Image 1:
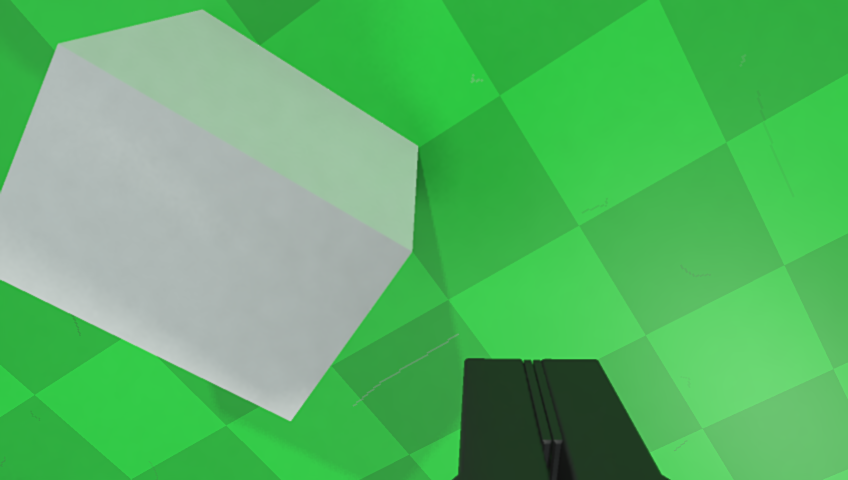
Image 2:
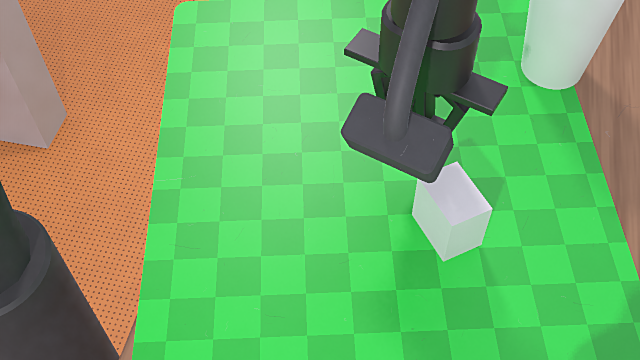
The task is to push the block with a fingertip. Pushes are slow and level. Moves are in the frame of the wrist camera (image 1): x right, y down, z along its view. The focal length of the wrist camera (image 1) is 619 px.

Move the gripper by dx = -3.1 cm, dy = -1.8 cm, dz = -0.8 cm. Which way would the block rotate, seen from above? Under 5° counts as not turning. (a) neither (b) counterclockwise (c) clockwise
a

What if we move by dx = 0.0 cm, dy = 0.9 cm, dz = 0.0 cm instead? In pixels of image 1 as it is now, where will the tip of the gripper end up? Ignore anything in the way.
[529, 443]
